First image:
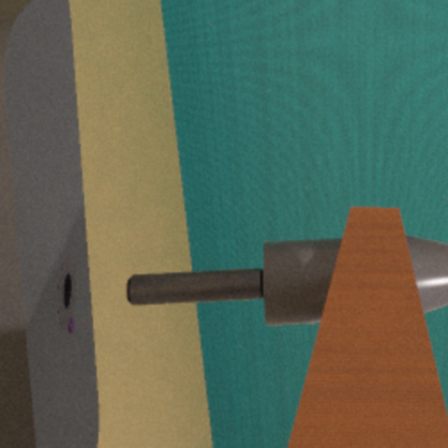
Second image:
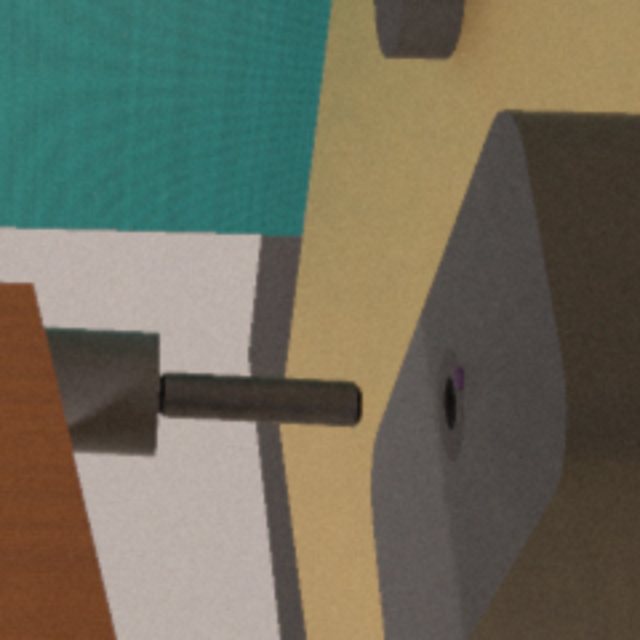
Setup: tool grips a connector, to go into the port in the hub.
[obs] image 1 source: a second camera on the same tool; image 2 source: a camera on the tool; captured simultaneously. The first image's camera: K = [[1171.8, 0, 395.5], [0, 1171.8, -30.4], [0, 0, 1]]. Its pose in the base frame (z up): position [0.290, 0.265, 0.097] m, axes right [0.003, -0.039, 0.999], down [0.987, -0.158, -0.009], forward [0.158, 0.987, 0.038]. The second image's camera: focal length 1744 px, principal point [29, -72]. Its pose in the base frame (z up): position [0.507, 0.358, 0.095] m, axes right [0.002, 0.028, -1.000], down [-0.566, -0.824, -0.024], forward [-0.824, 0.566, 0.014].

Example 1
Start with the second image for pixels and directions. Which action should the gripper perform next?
It's lined up and straight, so slide it straight in.
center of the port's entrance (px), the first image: [67, 290]
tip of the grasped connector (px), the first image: [128, 290]
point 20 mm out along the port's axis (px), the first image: [220, 287]
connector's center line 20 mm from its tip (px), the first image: [280, 282]
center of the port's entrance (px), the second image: [450, 403]
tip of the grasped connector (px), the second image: [360, 404]
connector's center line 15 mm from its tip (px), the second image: [190, 395]
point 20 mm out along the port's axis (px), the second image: [224, 397]
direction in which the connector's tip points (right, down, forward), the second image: [1.00, 0.04, -0.05]
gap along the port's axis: 8 mm
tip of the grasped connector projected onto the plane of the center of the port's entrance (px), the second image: [450, 407]
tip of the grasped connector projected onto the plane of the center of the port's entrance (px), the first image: [66, 291]
